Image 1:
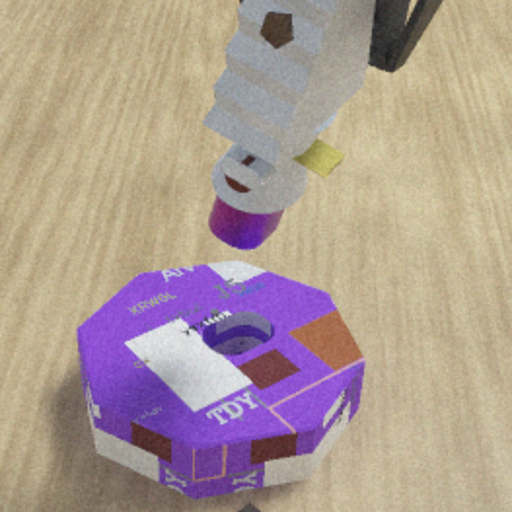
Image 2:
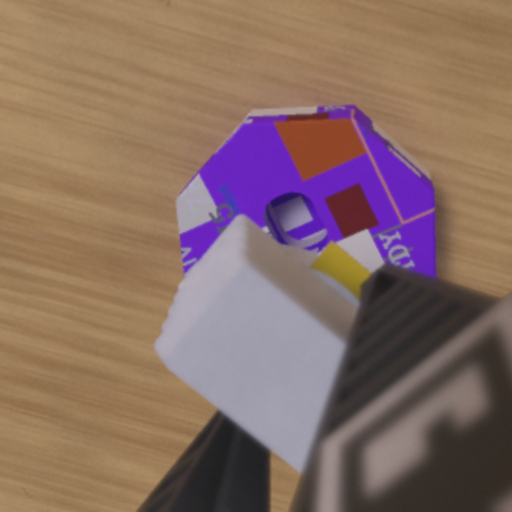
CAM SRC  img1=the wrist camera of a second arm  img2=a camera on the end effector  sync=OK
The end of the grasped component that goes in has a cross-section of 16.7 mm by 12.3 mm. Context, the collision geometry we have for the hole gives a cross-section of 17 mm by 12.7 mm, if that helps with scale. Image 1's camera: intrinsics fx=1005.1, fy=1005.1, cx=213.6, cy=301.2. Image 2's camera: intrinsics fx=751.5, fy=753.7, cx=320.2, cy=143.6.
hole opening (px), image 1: (238,332)
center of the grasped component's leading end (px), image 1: (242,224)
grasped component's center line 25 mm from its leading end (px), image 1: (279,127)
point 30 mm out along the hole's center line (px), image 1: (242,223)
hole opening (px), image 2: (295,226)
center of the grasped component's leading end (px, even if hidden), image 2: (296,287)
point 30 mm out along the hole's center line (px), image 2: (283,281)
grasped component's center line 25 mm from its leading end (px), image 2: (305,321)
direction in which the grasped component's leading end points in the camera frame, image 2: [-0.09, -0.04, 0.99]
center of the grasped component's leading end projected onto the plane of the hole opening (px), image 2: (307,229)
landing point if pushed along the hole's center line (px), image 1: (238,340)
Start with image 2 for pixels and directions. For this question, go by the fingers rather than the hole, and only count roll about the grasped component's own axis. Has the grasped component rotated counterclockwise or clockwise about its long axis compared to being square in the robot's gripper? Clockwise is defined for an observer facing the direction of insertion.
counterclockwise
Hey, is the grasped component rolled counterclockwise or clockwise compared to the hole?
counterclockwise
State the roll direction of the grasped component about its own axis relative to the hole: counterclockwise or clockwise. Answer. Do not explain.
counterclockwise
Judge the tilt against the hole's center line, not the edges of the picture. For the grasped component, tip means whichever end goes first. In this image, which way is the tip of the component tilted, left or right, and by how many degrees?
Left, 5.6 degrees
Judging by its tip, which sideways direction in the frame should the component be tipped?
Right
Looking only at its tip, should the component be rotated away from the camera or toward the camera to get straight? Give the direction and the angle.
Toward the camera, 14.4°
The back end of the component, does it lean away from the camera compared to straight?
No
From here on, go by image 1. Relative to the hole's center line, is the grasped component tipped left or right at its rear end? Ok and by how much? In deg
14.5° right
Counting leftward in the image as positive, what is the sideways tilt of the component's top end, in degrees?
-14.5°
